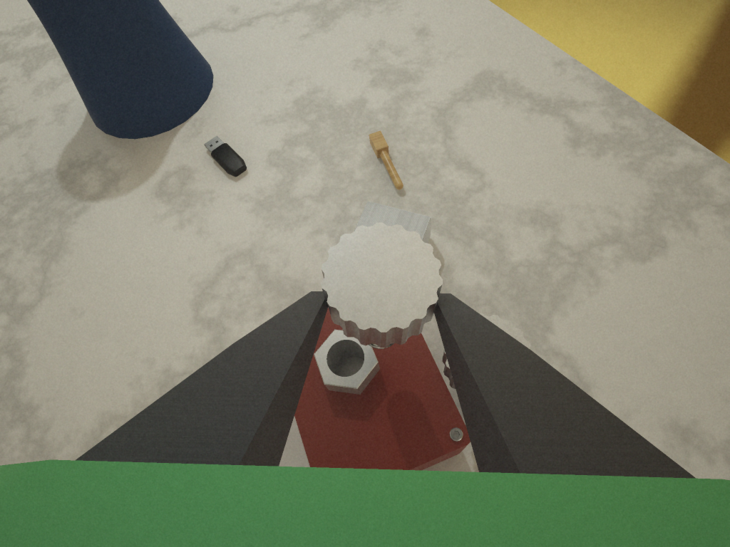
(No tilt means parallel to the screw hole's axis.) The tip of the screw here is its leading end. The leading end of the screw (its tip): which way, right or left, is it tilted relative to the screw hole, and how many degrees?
Left, 4°
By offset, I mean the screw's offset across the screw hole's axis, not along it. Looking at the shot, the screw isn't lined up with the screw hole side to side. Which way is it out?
Right
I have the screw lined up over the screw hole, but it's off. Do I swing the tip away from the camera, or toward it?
Toward the camera.
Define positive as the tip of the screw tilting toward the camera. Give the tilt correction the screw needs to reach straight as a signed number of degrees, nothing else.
2
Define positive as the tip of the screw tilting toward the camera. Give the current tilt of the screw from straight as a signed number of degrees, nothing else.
-2
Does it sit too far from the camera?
Yes.
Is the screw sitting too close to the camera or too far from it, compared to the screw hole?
Too far
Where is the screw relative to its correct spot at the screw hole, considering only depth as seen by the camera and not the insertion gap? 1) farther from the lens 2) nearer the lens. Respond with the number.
1
